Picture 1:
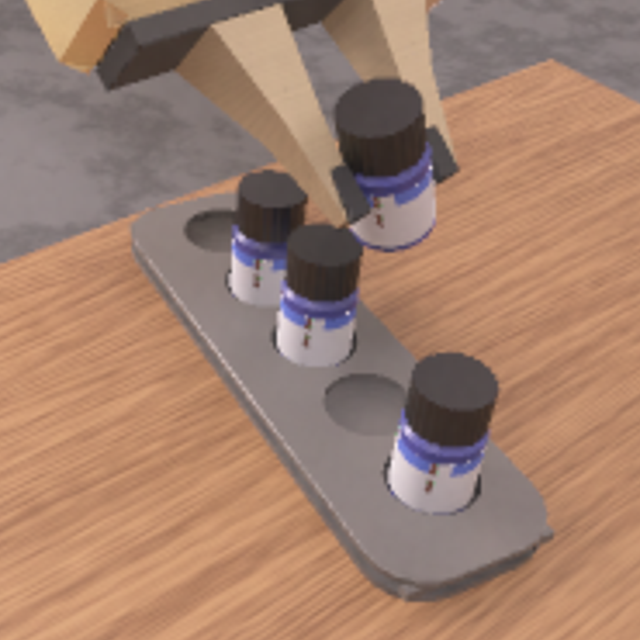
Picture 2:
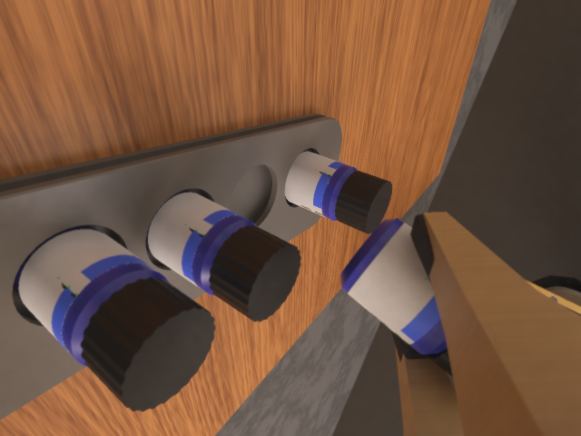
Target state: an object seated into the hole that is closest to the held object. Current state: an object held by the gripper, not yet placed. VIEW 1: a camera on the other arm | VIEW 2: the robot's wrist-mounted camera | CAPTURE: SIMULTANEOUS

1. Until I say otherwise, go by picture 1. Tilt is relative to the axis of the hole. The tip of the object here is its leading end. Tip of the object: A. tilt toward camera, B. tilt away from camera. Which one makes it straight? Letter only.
A

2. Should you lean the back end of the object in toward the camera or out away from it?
away

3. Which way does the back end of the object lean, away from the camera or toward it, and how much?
Toward the camera, 14 degrees.

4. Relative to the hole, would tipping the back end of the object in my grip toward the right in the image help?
Yes

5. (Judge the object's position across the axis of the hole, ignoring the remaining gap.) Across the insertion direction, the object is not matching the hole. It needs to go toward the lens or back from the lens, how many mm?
Toward the lens, 16.5 mm.
